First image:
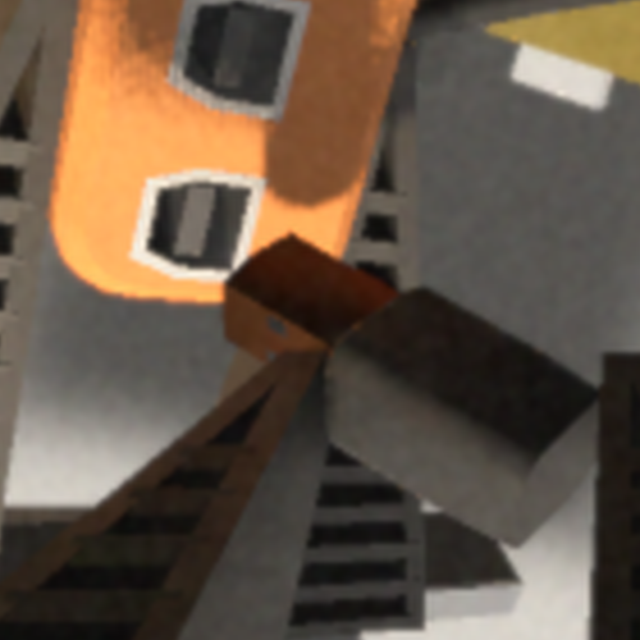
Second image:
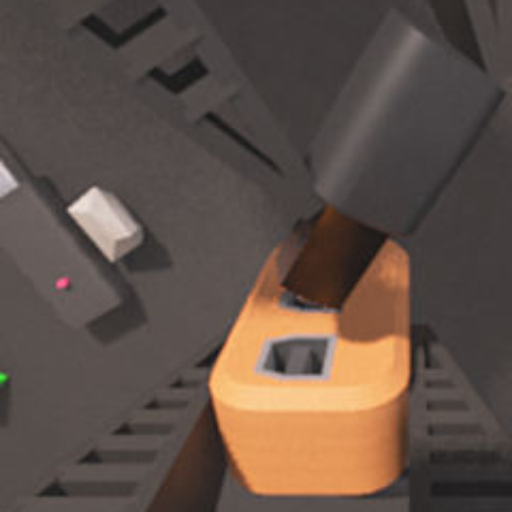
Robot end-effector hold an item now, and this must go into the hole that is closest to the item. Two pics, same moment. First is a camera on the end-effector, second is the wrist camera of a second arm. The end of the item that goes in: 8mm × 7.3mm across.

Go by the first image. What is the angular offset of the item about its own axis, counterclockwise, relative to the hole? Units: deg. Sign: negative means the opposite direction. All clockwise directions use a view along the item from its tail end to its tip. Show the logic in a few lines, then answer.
Across its tip, its midline runs from (220,309) to (286,269)
Matched to the hole, that would run from (221,297) to (285,280)
So it's rolled about 17° counterclockwise
So: +17
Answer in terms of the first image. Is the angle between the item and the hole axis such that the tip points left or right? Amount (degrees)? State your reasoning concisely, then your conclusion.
Tip at (254,288)
20 mm back along its center line: (456,407)
If it were straight, that would be at (333,428)
The difference has a component of 123.2 px right
At about 14.22 px/mm, that's 123.2 / 14.22 = 8.7 mm
Its tail end leans asin(8.7 / 20) = 26° that way, so its tip points left
So: Left, 26°
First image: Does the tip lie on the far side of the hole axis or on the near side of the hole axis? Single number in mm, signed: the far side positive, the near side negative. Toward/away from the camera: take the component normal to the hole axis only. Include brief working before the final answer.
The first image: tip at (254,288), hole at (197,225)
The second image: tip at (305,283), hole at (296,355)
Let g be the gap along the axis, d the offset away from the first image's camera, and s the offset to the right in the first image
s ≈ 1.5 mm
In the first image it looks 6.3 mm out along the axis: 0.48 g + 0.88 d - 0.01 s = 6.3
In the second image it looks 8.3 mm out along the axis: 0.82 g - 0.52 d + 0.22 s = 8.3
Solving: g = 10.6 mm, d = 1.4 mm
So: +1.4
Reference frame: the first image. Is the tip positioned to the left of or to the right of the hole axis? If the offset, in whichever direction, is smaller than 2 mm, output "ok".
ok
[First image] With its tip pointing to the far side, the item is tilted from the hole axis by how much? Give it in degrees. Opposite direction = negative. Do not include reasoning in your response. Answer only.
-21
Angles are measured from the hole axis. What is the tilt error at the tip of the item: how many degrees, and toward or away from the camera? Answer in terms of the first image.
21° toward the camera
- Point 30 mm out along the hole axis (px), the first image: (302,421)
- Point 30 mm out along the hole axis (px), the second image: (267,110)
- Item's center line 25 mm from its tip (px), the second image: (423,94)
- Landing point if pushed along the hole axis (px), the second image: (312,356)
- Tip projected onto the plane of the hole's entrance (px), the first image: (221,230)
